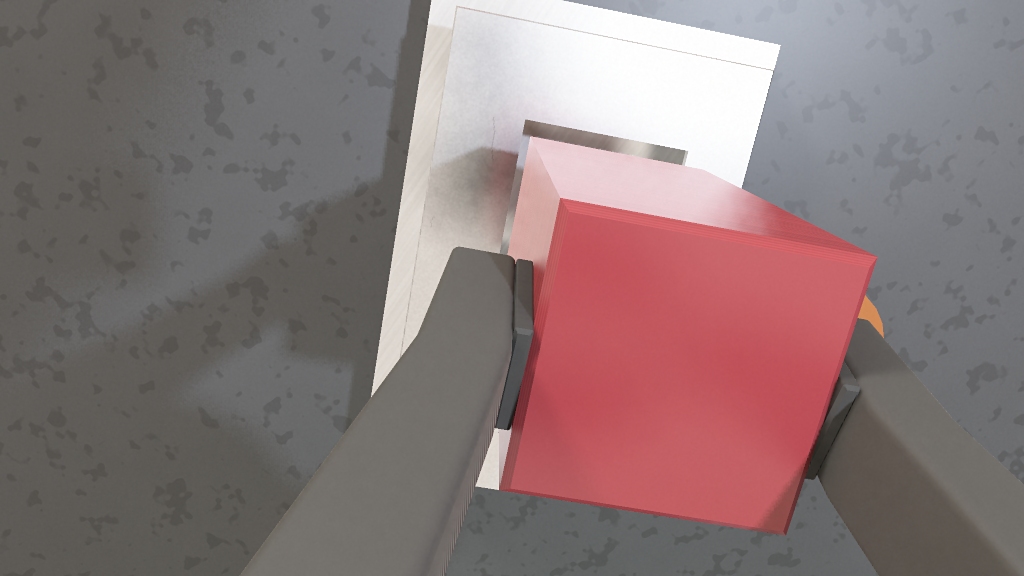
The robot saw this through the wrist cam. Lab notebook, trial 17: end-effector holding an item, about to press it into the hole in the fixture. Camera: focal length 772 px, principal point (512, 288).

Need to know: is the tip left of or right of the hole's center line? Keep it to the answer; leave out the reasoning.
left
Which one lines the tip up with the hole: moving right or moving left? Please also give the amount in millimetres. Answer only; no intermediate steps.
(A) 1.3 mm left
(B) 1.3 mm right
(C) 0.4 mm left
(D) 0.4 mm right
B
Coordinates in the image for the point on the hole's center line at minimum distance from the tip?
(603, 237)
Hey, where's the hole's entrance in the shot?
(589, 216)
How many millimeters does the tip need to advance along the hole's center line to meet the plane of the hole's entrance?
Hard to tell from nearly end-on: probably 11 to 32 mm. A look from the side would settle it.
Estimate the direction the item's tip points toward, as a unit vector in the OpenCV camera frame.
[-0.02, -0.28, 0.96]
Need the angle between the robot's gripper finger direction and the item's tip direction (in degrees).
13°
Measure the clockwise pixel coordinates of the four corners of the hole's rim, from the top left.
(525, 119), (688, 150), (649, 307), (494, 279)
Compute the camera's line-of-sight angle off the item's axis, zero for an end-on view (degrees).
14°
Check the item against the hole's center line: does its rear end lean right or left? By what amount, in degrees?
0°
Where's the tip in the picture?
(597, 237)
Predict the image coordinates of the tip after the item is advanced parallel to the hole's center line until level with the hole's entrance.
(584, 216)
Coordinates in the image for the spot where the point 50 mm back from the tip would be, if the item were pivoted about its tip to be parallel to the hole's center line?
(637, 303)
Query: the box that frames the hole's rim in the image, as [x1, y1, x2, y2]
[494, 119, 688, 307]
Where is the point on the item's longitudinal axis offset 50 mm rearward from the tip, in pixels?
(636, 303)
